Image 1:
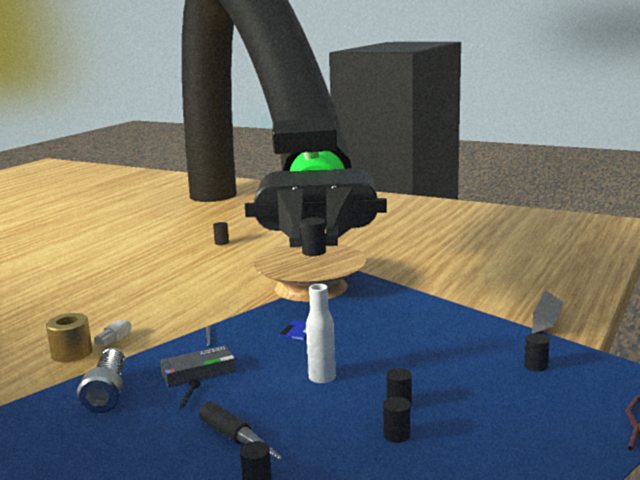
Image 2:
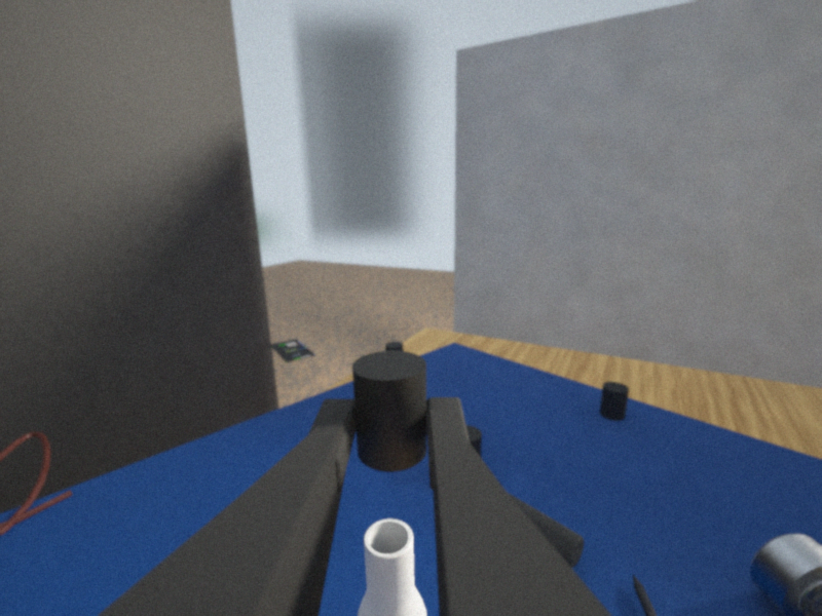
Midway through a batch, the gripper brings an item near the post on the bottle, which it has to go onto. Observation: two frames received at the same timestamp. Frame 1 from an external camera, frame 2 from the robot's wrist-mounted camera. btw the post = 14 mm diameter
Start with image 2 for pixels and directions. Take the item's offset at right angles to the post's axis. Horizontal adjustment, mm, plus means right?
-2.0 mm
